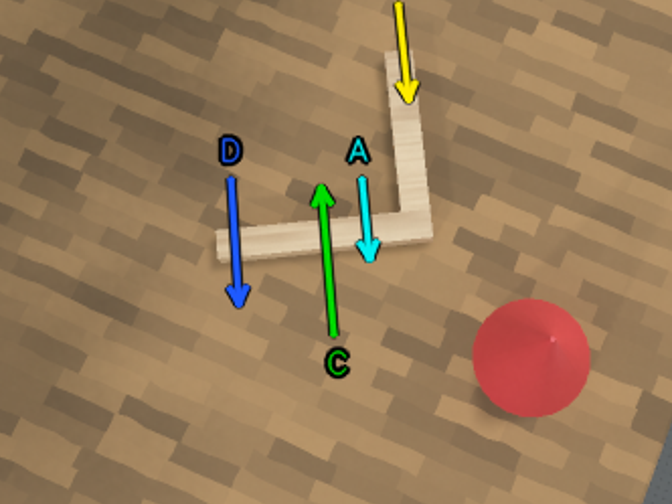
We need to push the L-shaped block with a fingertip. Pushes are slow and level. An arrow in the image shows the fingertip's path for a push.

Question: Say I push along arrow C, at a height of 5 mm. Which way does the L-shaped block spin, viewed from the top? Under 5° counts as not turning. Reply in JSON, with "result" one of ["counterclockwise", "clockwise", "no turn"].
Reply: {"result": "clockwise"}
